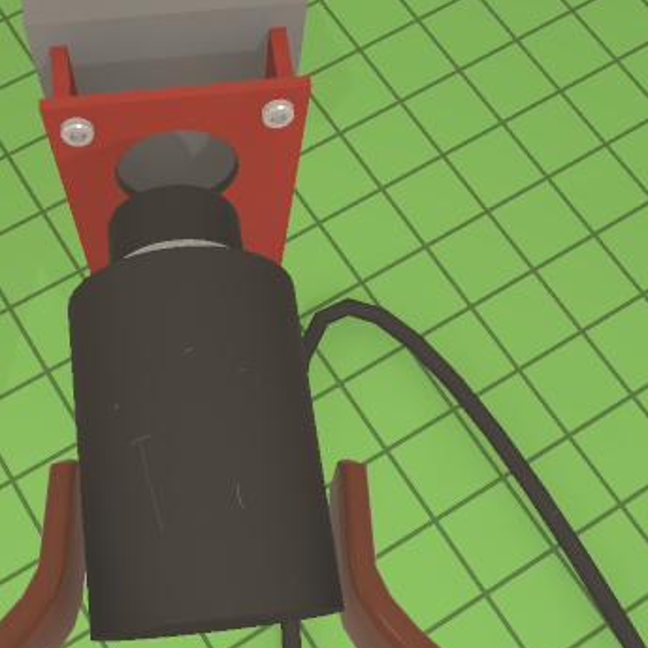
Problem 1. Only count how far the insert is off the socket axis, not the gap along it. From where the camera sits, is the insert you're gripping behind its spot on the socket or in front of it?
In front
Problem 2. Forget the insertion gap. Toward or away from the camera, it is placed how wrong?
Too much toward the camera
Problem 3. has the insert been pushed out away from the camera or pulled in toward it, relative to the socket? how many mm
pulled in toward the camera, 11.2 mm
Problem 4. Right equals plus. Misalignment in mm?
-1.9 mm
